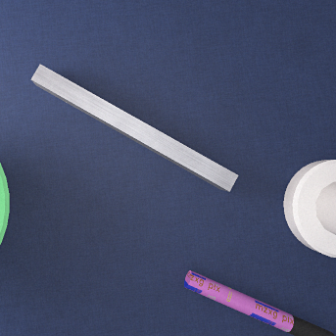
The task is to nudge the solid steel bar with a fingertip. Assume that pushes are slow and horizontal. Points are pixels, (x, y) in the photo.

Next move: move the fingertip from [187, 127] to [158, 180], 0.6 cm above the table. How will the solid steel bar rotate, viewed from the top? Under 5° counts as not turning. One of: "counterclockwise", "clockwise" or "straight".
clockwise
